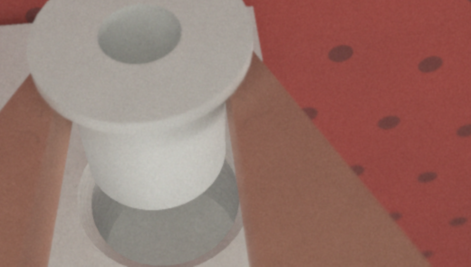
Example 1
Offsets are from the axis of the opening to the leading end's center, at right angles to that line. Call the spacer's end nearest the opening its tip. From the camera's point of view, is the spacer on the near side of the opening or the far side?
The far side.
